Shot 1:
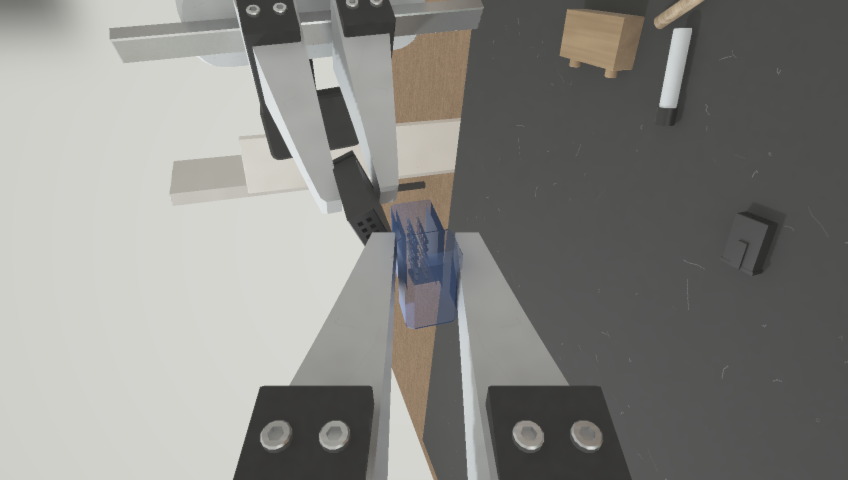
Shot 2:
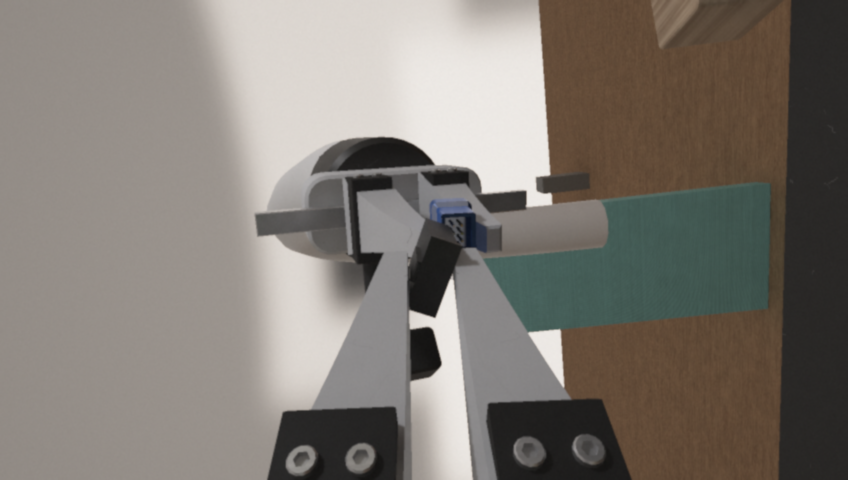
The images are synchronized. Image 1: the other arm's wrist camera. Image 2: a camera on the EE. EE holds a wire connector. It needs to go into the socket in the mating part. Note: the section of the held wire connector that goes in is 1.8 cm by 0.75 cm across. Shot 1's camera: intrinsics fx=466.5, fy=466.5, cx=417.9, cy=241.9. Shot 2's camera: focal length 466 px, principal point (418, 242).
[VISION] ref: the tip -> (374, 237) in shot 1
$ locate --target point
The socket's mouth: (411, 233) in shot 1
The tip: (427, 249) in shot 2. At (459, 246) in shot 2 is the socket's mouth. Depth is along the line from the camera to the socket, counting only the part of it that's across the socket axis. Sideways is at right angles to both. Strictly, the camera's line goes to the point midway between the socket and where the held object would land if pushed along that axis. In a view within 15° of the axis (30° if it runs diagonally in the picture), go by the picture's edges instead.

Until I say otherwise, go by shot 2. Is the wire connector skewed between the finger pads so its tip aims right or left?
left

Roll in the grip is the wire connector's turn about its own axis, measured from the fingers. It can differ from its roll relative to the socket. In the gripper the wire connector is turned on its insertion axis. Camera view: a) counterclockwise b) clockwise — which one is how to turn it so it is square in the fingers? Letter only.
a

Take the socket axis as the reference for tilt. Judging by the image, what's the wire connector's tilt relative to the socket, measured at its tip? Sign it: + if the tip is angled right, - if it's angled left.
2°

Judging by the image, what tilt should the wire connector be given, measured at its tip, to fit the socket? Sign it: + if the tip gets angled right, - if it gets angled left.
-2°

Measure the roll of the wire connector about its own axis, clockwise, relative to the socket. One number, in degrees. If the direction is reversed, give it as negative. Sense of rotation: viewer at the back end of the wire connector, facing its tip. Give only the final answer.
21
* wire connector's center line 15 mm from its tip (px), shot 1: (363, 205)
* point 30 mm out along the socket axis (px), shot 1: (389, 175)
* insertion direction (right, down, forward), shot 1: [0.24, 0.63, -0.74]
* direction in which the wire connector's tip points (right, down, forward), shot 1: [0.28, 0.62, -0.73]
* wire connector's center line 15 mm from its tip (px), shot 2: (430, 262)
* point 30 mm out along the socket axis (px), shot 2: (478, 275)
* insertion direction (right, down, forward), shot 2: [-0.07, -0.22, 0.97]
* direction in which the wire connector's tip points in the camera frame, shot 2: [-0.03, -0.23, 0.97]
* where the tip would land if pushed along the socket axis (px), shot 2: (427, 248)
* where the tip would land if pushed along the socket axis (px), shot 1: (375, 239)

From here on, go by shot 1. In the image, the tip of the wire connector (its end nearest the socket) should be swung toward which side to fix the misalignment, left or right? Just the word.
left

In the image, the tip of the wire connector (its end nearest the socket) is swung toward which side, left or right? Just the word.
right

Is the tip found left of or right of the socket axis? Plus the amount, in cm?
1.0 cm left

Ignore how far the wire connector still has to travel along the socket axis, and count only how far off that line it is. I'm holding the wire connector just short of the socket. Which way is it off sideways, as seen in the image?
Left.
